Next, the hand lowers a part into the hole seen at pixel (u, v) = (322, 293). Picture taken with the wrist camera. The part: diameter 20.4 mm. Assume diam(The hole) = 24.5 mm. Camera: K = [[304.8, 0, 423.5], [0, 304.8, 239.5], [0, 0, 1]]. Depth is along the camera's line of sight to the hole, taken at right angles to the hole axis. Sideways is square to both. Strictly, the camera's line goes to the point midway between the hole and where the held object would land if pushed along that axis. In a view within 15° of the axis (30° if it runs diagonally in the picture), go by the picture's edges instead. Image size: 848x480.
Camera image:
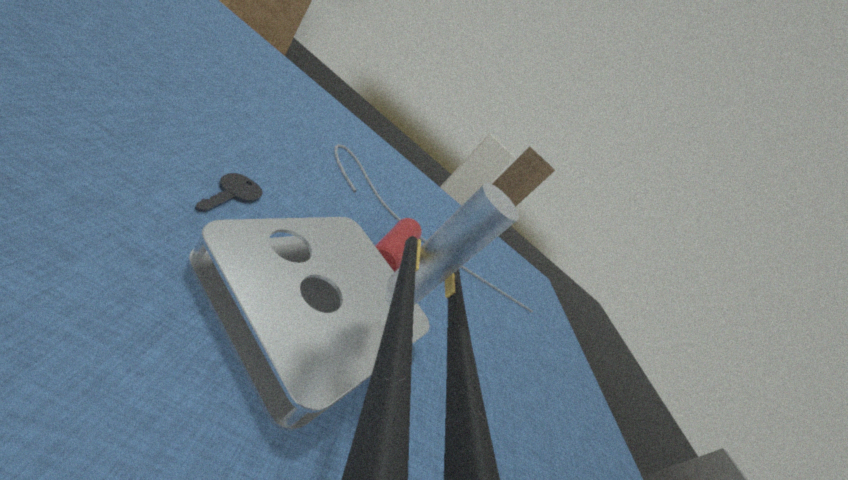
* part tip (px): [391, 301]
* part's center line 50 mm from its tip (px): [446, 250]
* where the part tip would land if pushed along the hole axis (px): [376, 315]
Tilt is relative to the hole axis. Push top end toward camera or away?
away
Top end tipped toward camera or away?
toward
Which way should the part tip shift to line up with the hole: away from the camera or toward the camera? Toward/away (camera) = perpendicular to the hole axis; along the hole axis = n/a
toward
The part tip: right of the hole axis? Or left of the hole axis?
right
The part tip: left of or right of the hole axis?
right
